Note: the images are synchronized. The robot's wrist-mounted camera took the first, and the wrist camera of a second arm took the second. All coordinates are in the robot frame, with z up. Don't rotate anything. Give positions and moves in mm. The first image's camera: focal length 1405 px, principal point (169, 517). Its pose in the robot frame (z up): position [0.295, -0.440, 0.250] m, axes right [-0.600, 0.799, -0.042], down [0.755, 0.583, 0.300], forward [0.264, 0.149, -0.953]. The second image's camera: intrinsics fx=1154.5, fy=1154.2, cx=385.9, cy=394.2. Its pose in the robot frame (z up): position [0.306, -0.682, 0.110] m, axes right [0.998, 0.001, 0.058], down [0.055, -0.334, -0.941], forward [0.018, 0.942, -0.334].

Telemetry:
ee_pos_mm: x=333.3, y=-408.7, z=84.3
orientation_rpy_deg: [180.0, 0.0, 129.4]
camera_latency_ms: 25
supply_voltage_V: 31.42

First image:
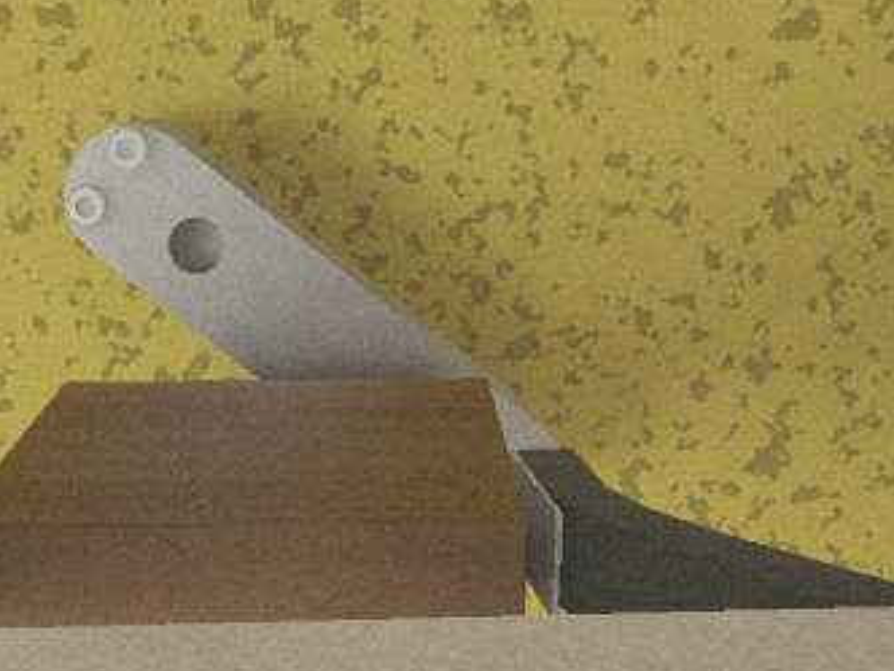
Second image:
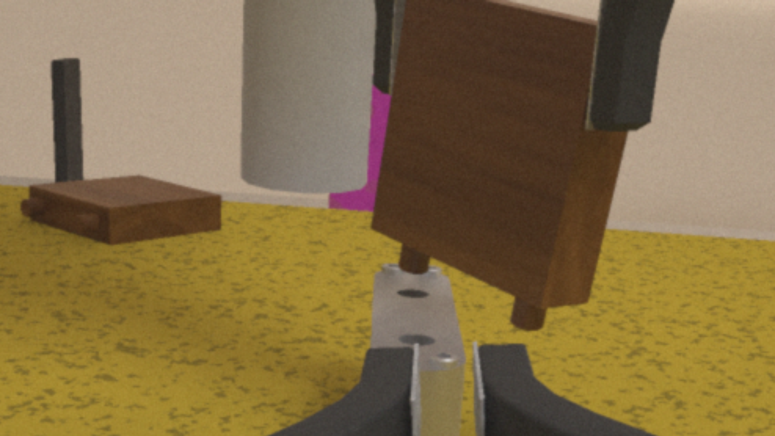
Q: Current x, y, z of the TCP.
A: x=333.3, y=-408.7, z=84.3
